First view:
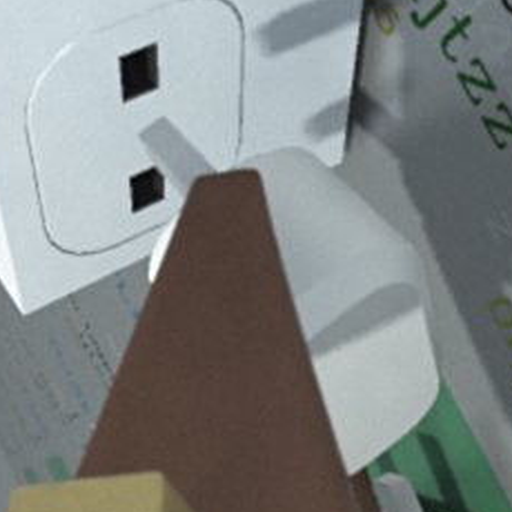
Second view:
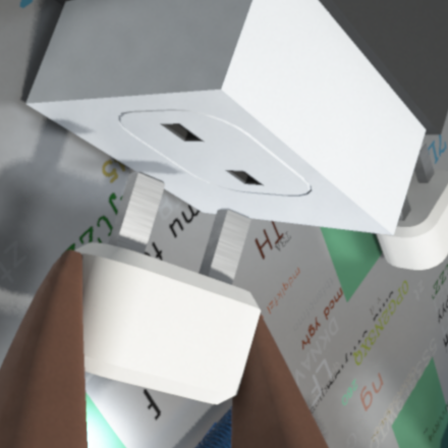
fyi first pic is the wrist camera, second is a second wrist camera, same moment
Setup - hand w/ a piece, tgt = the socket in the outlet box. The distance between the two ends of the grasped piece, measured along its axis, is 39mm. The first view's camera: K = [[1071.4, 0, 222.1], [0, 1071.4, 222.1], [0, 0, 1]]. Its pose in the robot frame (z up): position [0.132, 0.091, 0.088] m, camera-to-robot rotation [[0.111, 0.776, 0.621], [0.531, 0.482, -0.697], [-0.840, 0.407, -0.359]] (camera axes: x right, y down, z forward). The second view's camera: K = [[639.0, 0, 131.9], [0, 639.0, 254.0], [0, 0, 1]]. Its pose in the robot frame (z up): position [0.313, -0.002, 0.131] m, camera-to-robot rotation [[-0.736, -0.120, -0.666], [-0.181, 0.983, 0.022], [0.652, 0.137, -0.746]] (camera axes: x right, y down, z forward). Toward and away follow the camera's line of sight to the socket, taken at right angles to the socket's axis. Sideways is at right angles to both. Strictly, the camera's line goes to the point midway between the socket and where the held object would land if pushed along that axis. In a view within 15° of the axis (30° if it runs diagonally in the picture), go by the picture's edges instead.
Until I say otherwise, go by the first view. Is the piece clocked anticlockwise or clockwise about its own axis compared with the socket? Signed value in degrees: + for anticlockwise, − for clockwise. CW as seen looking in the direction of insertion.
16.3
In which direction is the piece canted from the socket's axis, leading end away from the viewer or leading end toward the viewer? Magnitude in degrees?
Away, 3.3°
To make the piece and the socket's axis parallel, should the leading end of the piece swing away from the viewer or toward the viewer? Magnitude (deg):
Toward, 3.3°
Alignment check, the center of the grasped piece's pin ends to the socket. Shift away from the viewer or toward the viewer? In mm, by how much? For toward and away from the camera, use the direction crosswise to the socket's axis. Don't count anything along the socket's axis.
Toward, 2 mm
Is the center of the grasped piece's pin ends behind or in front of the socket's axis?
Behind
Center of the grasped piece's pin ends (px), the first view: [182, 188]
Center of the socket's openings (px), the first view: [143, 134]
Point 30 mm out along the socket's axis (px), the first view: [267, 279]
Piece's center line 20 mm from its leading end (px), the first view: [267, 282]
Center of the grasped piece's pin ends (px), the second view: [193, 195]
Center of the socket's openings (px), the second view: [215, 156]
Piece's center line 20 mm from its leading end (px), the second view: [165, 287]
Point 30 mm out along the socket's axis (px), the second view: [168, 290]
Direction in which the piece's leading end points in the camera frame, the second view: [0.29, -0.95, 0.08]
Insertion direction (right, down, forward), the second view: [0.34, -0.93, 0.12]
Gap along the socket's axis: 10 mm
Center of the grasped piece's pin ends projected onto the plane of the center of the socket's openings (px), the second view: [208, 152]
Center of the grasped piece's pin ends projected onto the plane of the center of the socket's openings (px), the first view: [145, 144]
